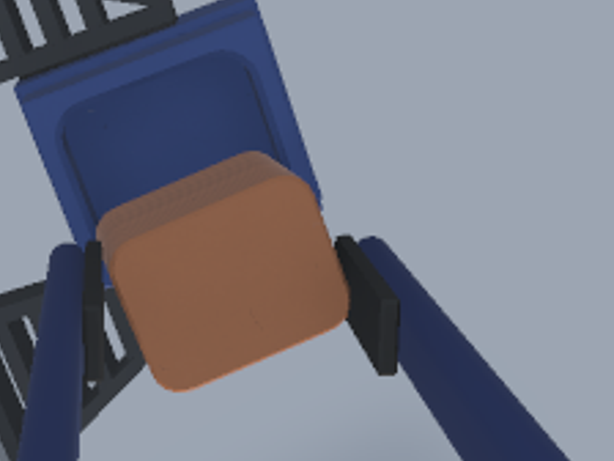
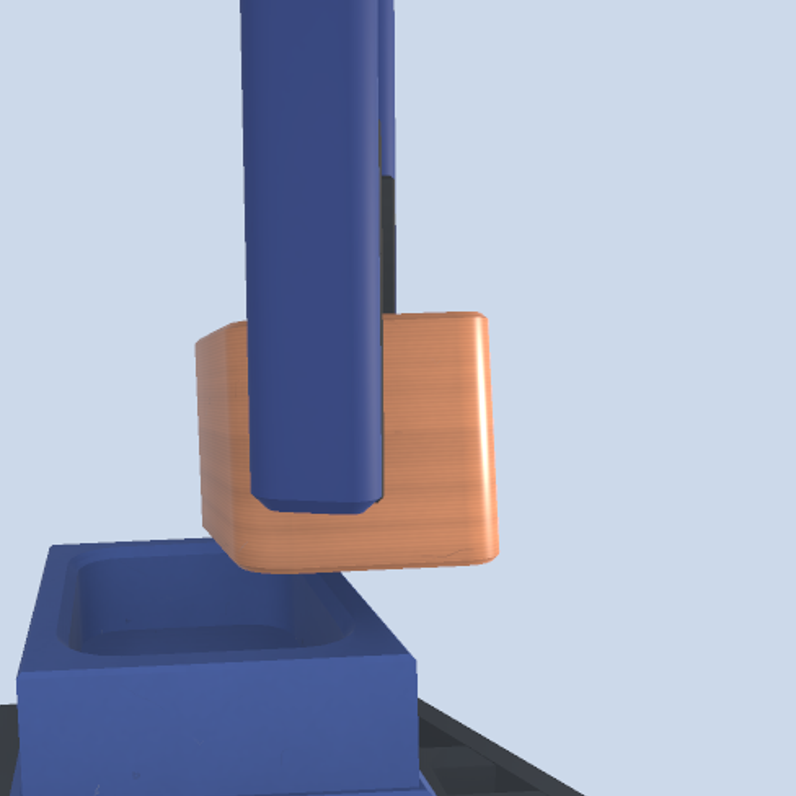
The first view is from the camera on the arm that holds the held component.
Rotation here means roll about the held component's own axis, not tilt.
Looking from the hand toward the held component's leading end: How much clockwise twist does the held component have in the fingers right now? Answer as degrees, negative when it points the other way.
-21
